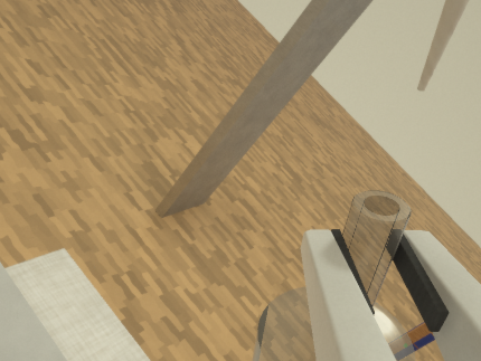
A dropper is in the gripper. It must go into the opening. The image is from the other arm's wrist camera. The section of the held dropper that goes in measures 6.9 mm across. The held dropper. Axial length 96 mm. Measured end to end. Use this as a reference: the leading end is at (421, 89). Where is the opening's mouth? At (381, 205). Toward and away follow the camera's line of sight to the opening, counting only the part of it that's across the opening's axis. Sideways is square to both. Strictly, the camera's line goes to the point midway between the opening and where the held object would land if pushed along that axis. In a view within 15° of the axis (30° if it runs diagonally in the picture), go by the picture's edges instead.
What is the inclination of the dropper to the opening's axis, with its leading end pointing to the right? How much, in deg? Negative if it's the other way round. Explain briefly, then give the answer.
Leading end at (421, 89)
10 mm back along its center line: (443, 33)
If it were straight, that would be at (441, 31)
The difference has a component of 3.0 px to the right
At about 6.38 px/mm, that's 3.0 / 6.38 = 0.5 mm
Its back end leans asin(0.5 / 10) = 3° that way, so its leading end points to the left
Answer: -3
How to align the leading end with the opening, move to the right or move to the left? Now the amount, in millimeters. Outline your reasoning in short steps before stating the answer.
Leading end at (421, 89), opening at (381, 205)
Gap along the axis ≈ 26.0 mm
Pushed straight in, it lands at (380, 205)
Its miss has a component of 1.2 px to the left
Scale that way ≈ 4.81 px/mm
Offset = 1.2 / 4.81 = 0.2 mm
Answer: 0.2 mm right
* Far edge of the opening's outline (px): (384, 196)
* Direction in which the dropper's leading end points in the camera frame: [-0.01, 0.66, 0.75]
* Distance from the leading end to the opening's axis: 0.3 mm
